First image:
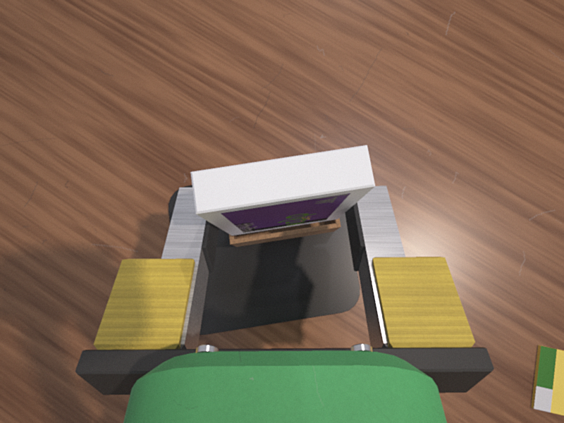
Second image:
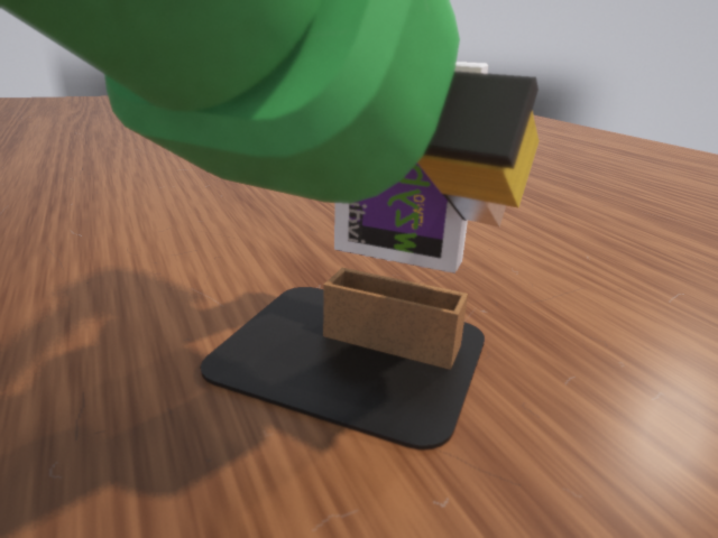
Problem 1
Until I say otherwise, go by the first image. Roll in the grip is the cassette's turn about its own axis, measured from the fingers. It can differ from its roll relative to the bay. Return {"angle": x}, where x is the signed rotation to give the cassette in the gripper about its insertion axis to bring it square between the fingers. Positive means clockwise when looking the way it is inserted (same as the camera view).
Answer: {"angle": 8.5}
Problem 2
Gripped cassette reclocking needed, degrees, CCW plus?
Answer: -8.5°
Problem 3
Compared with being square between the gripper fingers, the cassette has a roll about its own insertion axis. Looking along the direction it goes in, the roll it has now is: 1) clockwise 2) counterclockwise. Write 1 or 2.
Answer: 2
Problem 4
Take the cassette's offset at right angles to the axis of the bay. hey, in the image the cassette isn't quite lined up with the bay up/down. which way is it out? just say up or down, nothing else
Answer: down
